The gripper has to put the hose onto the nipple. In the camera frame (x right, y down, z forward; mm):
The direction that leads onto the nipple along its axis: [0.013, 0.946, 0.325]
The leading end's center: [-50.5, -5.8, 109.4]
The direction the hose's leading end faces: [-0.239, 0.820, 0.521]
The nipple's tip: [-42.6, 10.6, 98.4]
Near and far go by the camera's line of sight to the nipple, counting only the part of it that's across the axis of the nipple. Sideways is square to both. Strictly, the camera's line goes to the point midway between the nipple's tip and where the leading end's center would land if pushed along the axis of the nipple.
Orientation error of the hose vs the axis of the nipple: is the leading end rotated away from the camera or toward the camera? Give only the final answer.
away
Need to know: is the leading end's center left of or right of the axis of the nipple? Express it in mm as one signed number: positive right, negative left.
-0.1
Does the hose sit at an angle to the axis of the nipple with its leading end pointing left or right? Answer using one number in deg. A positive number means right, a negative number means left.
-7
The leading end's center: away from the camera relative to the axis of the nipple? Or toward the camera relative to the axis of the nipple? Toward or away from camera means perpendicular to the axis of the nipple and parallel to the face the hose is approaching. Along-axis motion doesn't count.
away
